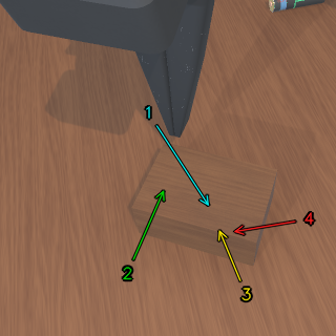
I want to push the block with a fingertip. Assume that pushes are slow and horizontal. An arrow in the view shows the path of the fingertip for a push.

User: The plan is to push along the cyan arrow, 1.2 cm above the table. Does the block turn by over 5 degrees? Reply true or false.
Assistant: true
